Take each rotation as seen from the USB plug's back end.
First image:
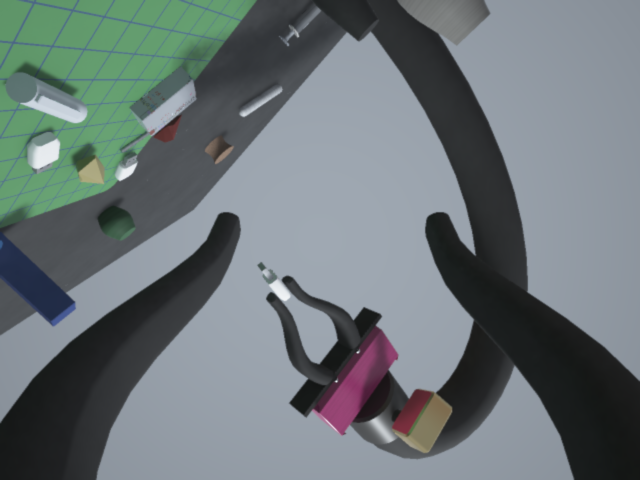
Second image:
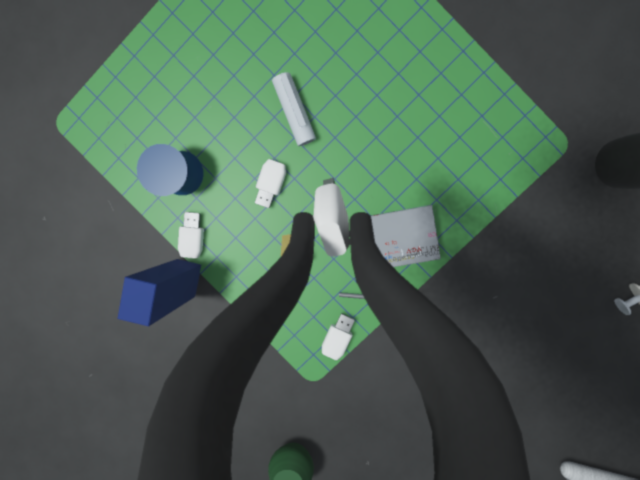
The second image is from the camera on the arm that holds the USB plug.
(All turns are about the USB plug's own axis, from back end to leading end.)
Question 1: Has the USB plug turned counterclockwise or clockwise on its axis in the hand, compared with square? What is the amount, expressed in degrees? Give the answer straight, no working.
Counterclockwise, 16 degrees
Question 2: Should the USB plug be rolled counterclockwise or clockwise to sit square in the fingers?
Clockwise
